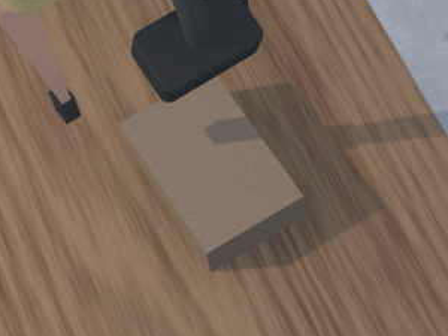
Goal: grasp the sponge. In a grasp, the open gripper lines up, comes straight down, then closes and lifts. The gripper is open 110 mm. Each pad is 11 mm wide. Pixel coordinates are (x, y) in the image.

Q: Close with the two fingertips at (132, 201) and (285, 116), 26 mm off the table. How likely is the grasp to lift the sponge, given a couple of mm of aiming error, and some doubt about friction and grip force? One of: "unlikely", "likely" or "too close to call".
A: likely
